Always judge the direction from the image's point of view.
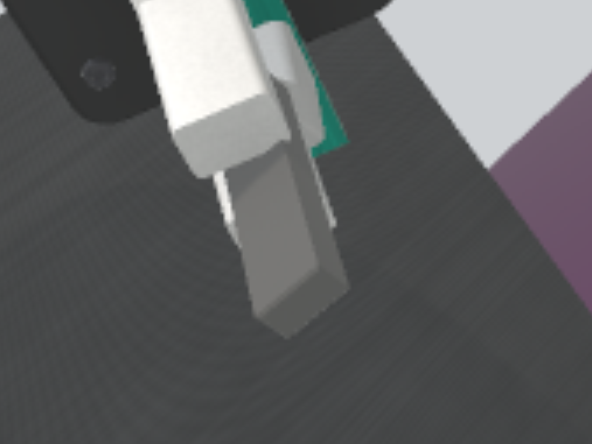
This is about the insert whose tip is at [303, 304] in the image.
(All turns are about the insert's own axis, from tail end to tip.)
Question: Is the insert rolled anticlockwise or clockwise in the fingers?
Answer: anticlockwise
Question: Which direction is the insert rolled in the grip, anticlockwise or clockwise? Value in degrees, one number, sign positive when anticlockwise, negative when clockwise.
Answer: 21
